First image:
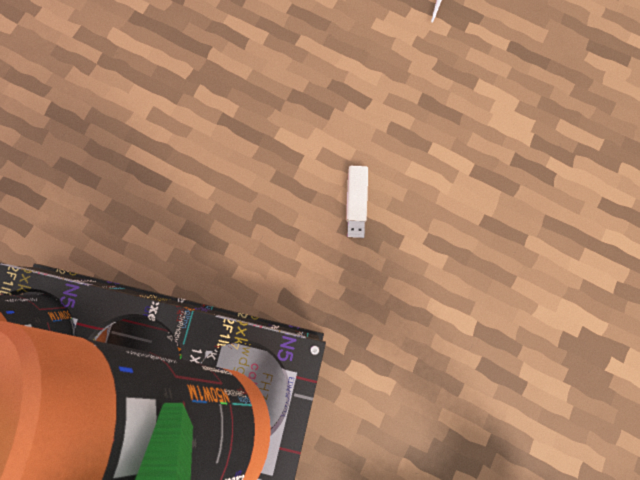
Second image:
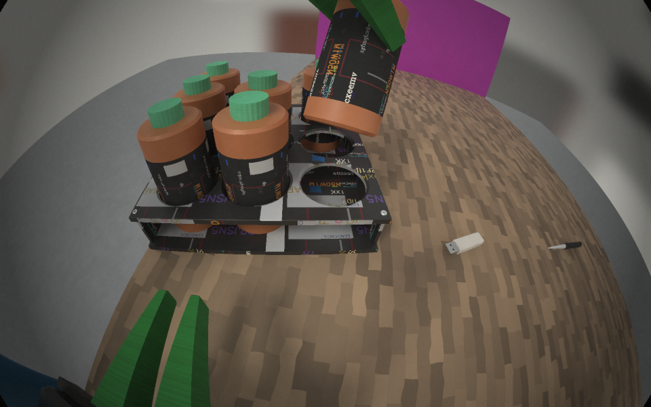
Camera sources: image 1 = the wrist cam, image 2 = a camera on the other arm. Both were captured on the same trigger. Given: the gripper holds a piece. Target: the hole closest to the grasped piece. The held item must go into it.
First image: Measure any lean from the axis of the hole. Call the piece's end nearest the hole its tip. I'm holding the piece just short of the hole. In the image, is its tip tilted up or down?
Down
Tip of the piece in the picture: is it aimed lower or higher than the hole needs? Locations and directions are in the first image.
lower
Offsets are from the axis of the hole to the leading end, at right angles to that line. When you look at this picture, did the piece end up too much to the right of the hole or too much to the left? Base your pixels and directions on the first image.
right
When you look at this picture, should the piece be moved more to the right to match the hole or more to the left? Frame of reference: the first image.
left
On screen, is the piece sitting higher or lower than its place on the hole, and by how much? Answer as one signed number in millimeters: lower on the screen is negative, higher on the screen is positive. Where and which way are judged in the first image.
-2.7 mm
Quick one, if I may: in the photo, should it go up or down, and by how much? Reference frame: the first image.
Up, 2.7 mm
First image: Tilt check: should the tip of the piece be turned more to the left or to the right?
left
